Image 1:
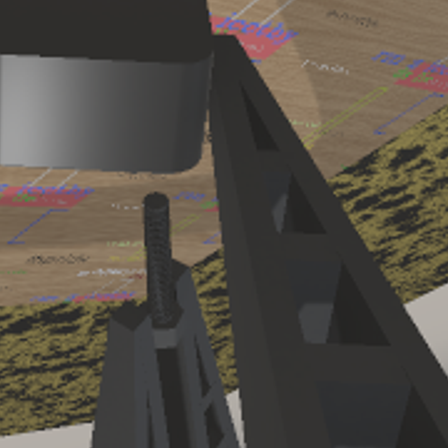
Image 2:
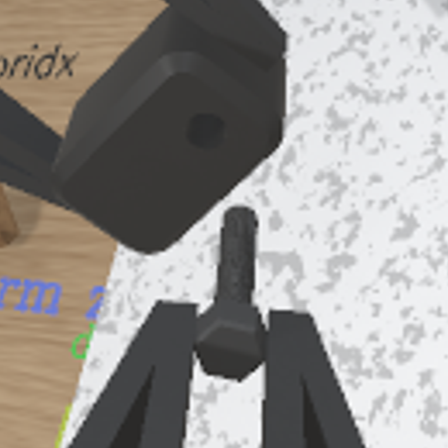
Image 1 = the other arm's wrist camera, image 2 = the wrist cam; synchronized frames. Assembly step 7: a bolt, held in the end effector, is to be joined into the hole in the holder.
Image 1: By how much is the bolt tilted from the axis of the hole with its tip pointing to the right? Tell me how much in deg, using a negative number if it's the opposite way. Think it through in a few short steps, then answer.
Tip at (155,200)
20 mm back along its center line: (160,310)
If it were straight, that would be at (146,301)
The difference has a component of 15.2 px to the right
At about 6.51 px/mm, that's 15.2 / 6.51 = 2.3 mm
Its back end leans asin(2.3 / 20) = 7° that way, so its tip points to the left
Answer: -7
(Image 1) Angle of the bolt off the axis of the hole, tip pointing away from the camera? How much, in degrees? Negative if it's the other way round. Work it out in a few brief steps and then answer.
Tip at (155,200)
20 mm back along its center line: (160,310)
If it were straight, that would be at (146,301)
The difference has a component of 7.1 px nearer to the camera
At about 5.63 px/mm, that's 7.1 / 5.63 = 1.3 mm
Its back end leans asin(1.3 / 20) = 4° that way, so its tip points further from the camera
Answer: 4
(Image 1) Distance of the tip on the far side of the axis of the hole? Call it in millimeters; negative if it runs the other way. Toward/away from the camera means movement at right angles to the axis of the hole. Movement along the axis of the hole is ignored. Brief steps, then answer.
Image 1: tip at (155,200), hole at (145,128)
Image 2: tip at (240,219), hole at (206,131)
Let g be the gap along the axis, d the offset away from image 1's camera, and s the offset to the right in image 1
s ≈ 2.3 mm
In image 1 it looks 9.8 mm out along the axis: 0.77 g - 0.63 d + 0.01 s = 9.8
In image 2 it looks 5.1 mm across the axis (right is positive): 0.89 d + 0.46 s = 5.1
Solving: g = 16.4 mm, d = 4.5 mm
Answer: 4.5
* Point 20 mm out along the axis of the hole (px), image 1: (135,242)
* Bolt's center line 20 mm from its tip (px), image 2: (231,325)
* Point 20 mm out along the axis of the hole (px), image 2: (191,232)
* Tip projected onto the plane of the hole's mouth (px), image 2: (247,137)
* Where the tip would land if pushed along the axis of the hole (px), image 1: (164,108)
